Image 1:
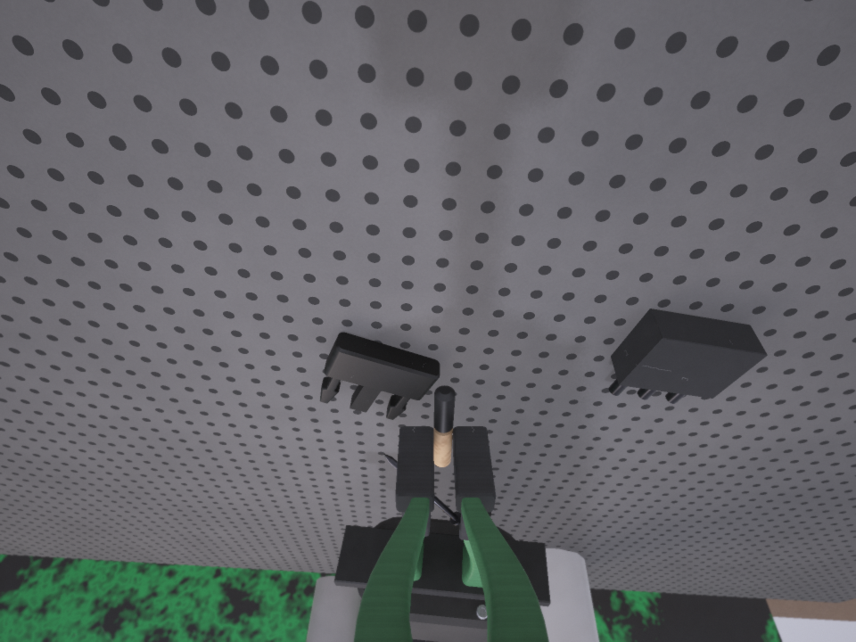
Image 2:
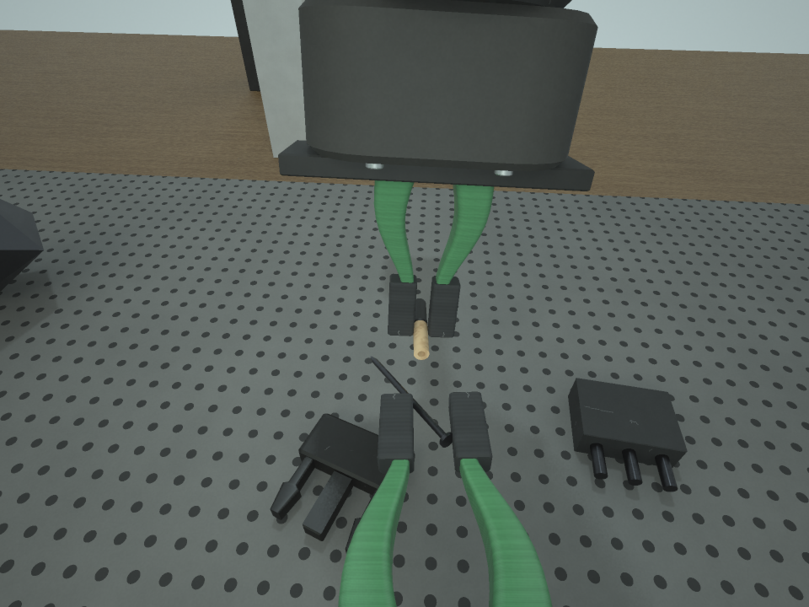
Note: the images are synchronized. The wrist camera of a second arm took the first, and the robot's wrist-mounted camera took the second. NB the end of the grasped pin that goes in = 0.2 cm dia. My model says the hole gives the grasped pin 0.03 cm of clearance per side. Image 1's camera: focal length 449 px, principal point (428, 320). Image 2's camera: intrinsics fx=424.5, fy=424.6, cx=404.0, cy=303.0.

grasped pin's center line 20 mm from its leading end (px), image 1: (420, 486)
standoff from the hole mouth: 0.2 mm
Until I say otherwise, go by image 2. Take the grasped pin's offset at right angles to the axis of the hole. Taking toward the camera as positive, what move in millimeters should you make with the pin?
1.5 mm
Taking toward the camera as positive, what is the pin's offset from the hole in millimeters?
-1.5 mm
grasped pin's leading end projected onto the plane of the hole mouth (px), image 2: (370, 355)
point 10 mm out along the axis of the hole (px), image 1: (441, 476)
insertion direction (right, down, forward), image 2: [0.00, -0.57, 0.82]
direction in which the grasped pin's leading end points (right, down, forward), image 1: [-0.54, -0.68, -0.50]
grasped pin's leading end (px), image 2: (370, 356)
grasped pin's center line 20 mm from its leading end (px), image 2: (402, 390)
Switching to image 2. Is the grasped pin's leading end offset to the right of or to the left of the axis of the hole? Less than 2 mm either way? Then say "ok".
left
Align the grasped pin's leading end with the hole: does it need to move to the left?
no
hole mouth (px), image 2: (421, 354)
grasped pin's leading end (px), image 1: (384, 454)
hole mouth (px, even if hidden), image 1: (441, 459)
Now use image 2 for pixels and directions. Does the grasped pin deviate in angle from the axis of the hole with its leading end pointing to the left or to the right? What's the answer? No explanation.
left
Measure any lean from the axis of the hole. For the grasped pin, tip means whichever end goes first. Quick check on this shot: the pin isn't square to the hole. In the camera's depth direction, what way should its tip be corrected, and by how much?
Toward the camera, 4°
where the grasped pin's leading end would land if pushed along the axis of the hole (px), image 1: (384, 453)
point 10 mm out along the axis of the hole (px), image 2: (422, 374)
